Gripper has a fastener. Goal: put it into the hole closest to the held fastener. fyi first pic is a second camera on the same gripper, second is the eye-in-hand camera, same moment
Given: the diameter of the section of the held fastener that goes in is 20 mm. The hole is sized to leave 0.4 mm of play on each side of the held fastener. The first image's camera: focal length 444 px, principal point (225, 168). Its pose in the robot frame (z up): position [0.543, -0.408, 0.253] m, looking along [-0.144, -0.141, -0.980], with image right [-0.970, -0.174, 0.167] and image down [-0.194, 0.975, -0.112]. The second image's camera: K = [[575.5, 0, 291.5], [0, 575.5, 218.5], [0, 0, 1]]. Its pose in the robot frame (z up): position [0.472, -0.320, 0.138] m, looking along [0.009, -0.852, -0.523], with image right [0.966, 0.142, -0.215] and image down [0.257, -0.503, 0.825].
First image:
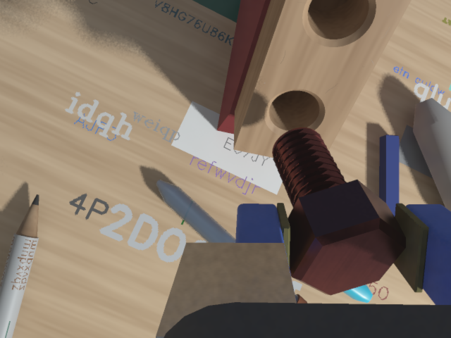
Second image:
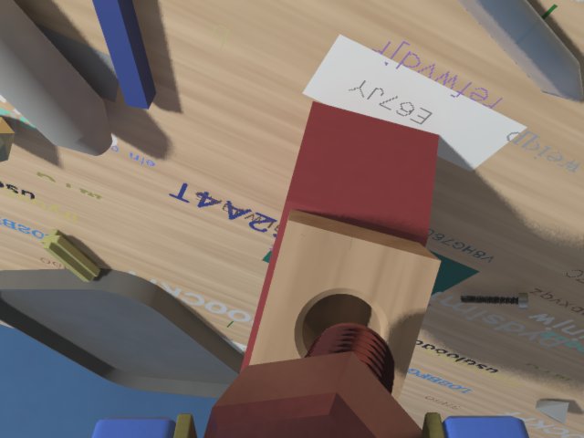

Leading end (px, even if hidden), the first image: (296, 146)
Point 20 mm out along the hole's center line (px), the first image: (298, 146)
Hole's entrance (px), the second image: (341, 334)
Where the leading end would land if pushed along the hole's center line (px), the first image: (292, 114)
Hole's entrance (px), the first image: (294, 114)
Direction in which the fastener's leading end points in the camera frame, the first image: [-0.19, -0.66, 0.72]

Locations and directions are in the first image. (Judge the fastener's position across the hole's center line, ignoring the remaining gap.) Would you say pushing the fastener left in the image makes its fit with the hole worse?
Yes

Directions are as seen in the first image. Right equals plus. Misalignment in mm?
-0.9 mm
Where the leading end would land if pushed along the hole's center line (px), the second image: (345, 334)
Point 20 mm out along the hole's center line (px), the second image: (347, 362)
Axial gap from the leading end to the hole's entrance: 20.3 mm
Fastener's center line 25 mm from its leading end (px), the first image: (318, 193)

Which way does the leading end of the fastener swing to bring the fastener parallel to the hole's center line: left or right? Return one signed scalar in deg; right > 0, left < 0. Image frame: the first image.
13
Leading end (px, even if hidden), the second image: (351, 363)
